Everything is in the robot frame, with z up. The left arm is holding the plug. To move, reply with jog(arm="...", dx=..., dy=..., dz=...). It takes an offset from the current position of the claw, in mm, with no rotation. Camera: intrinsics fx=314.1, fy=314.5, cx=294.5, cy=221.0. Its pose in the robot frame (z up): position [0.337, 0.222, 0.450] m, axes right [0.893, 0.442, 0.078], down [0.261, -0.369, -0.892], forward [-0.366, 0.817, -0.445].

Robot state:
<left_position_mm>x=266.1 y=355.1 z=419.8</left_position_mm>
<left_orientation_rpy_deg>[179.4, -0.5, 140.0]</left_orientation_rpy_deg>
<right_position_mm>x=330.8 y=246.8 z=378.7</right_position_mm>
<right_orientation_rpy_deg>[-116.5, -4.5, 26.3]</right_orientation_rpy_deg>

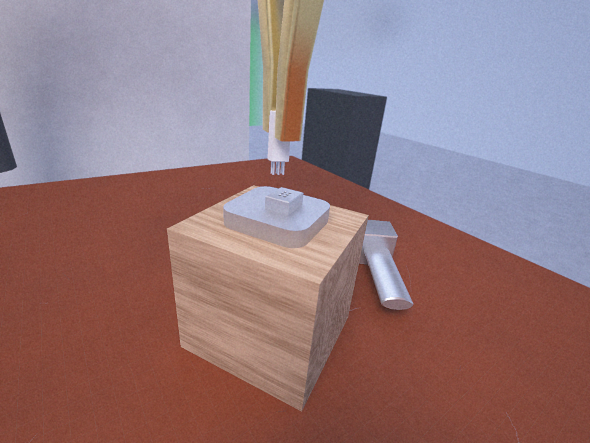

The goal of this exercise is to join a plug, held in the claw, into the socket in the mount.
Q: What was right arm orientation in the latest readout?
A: [-116.5, -4.5, 26.3]
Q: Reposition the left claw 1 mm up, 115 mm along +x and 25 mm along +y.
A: jog(arm="left", dx=115.0, dy=25.0, dz=1.0)
